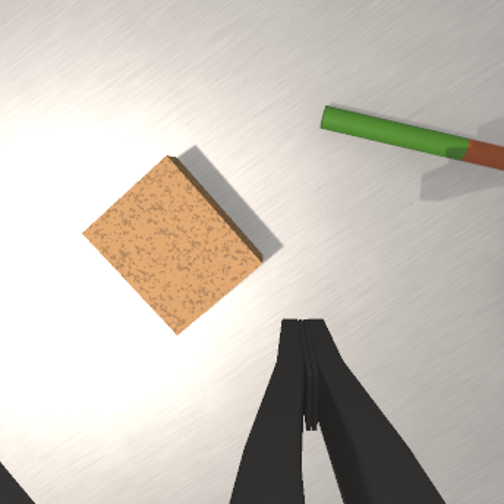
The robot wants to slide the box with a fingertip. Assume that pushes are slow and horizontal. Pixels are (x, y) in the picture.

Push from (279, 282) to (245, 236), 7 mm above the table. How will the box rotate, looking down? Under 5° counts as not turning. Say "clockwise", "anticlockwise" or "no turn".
anticlockwise
